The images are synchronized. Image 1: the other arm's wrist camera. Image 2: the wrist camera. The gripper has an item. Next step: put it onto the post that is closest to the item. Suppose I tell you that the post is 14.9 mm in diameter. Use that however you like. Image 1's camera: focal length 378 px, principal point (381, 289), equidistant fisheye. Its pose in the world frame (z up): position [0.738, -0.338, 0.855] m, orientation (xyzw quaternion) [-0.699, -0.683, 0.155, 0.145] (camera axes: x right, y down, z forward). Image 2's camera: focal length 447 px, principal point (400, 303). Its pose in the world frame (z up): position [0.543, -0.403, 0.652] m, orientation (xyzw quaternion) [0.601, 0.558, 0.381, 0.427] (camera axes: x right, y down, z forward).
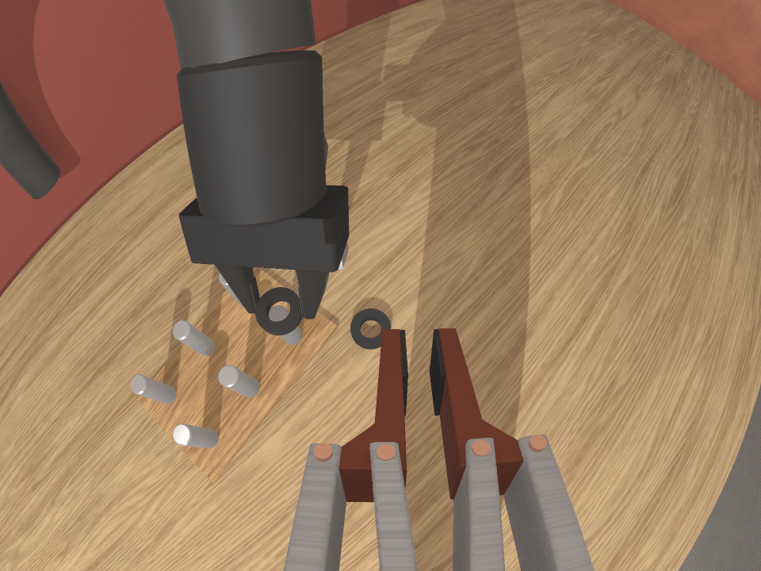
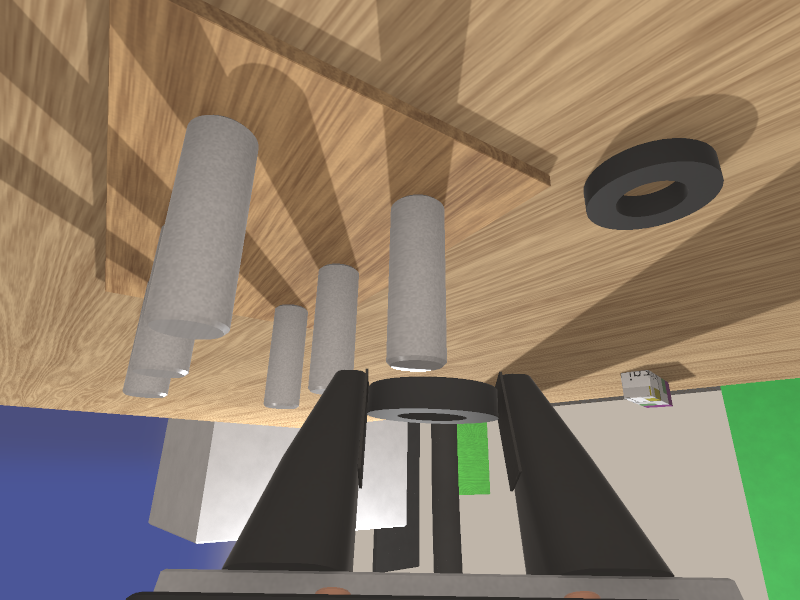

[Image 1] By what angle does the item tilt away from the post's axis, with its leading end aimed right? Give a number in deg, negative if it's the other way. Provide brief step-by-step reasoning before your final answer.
Leading end at (280, 313)
10 mm back along its center line: (276, 307)
If it were straight, that would be at (276, 307)
The difference has a component of 0.3 px left
At about 1.52 px/mm, that's 0.3 / 1.52 = 0.2 mm
Its back end leans asin(0.2 / 10) = 1° that way, so its leading end points right
Answer: 1

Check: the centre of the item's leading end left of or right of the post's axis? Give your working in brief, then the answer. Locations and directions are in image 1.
Leading end at (280, 313), post at (277, 315)
Gap along the axis ≈ 5.4 mm
Pushed straight on, it lands at (282, 316)
Its miss has a component of 5.6 px right
Scale that way ≈ 1.44 px/mm
Offset = 5.6 / 1.44 = 3.9 mm
Answer: Right

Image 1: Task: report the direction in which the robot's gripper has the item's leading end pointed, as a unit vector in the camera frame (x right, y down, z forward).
[0.04, 0.42, 0.91]

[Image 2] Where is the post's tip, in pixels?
(416, 366)

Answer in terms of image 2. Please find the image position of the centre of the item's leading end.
(432, 388)

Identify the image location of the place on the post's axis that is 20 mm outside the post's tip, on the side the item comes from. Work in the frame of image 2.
(415, 452)

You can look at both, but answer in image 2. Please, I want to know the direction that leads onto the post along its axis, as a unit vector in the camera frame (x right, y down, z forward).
[0.02, -0.94, 0.34]

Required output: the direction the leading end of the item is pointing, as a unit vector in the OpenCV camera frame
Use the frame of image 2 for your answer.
[0.04, -0.94, 0.35]

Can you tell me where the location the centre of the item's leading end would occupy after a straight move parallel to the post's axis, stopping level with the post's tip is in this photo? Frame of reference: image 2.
(432, 366)
